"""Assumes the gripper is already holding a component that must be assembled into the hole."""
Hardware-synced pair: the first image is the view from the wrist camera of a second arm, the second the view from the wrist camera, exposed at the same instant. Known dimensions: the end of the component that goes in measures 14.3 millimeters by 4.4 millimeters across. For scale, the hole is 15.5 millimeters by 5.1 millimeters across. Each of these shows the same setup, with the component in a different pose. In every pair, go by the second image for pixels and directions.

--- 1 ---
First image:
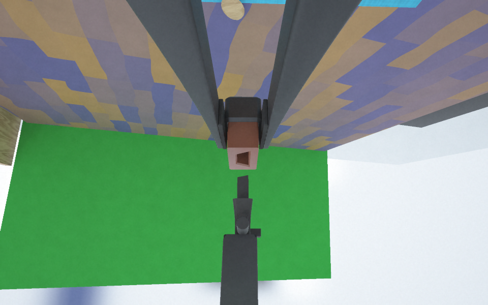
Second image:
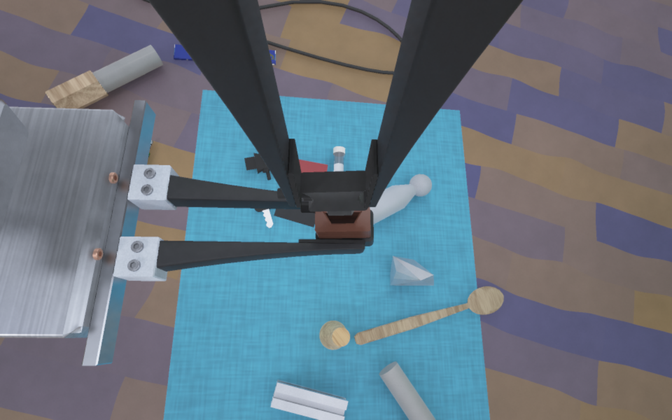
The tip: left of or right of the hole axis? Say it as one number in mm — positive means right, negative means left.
-0.2
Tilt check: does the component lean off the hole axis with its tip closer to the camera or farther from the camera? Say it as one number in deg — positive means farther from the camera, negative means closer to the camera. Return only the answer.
0
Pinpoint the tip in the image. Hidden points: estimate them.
(340, 210)
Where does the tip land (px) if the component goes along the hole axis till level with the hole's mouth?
(342, 217)
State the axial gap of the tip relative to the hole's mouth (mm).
9.7 mm

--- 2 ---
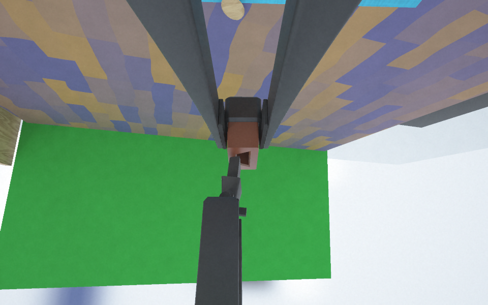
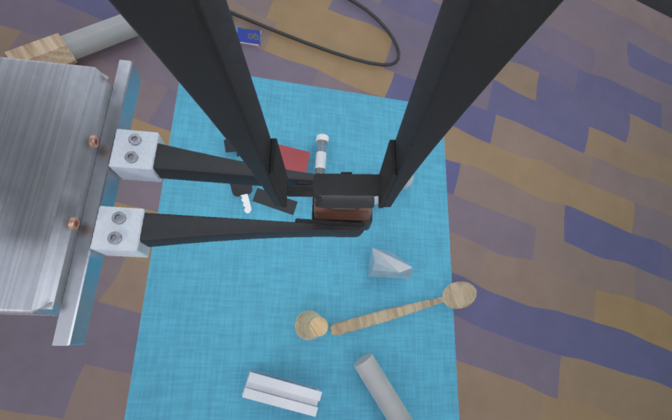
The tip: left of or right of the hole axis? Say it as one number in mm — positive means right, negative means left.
+0.4
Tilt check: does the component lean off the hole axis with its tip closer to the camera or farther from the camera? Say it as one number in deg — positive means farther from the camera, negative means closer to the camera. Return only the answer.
+6
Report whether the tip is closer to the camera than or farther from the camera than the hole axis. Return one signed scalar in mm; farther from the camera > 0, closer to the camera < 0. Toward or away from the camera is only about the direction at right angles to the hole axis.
-3.2
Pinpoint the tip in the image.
(343, 204)
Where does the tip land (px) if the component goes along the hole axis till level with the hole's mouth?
(343, 205)
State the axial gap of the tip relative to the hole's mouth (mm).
0.9 mm

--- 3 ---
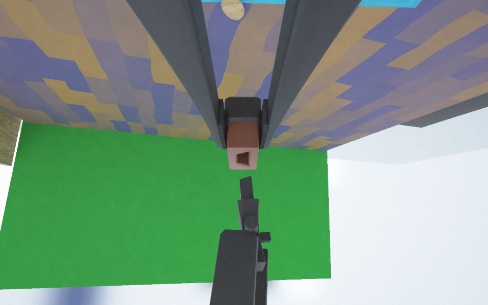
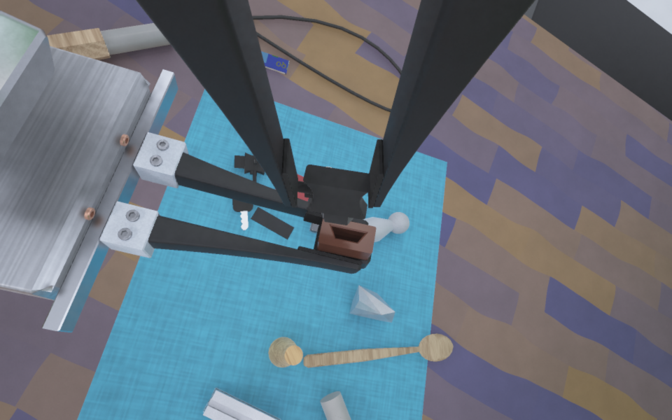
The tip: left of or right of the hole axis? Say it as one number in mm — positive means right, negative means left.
-6.4
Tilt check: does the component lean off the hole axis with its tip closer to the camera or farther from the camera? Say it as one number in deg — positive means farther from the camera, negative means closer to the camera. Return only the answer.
-4
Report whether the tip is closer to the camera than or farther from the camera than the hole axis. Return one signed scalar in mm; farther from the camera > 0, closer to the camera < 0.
+0.2
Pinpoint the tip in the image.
(336, 219)
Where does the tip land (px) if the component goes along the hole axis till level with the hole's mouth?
(333, 229)
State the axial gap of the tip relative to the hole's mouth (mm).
12.9 mm

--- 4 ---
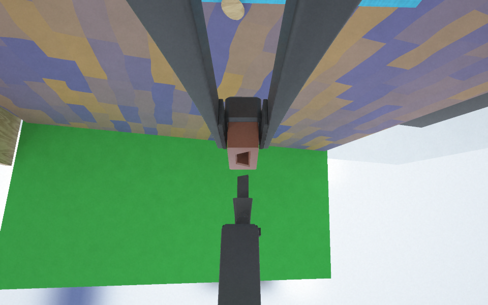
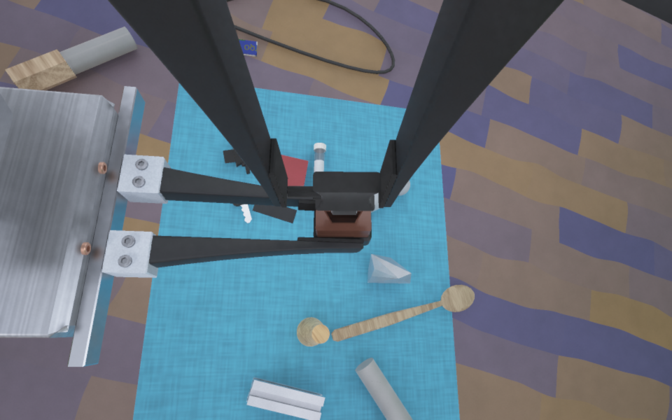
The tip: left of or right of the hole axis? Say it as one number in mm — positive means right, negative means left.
0.0
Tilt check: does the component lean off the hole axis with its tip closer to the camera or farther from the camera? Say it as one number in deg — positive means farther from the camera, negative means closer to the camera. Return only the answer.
0
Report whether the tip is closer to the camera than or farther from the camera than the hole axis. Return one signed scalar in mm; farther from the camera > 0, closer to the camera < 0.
0.0
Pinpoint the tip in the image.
(344, 210)
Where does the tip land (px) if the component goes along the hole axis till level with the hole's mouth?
(343, 216)
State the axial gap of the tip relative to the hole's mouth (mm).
9.3 mm

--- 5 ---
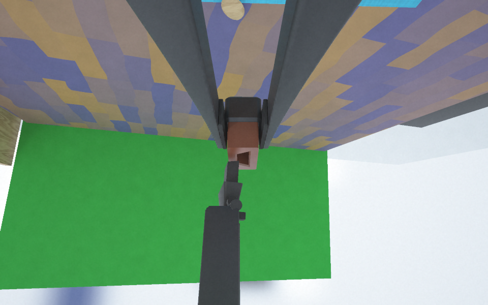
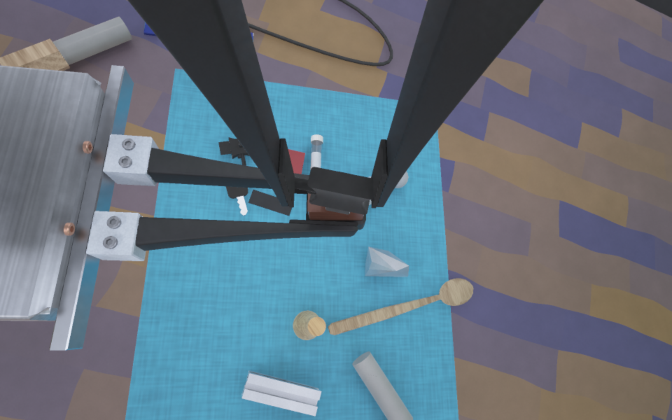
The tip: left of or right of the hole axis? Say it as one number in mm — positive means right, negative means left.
+1.0
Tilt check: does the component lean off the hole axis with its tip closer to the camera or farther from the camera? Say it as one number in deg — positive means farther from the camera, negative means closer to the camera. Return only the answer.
+2
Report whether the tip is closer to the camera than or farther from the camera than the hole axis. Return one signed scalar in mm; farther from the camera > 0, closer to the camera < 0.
-5.0
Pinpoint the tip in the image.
(338, 207)
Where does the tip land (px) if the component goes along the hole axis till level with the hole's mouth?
(338, 209)
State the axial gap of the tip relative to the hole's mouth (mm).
2.5 mm
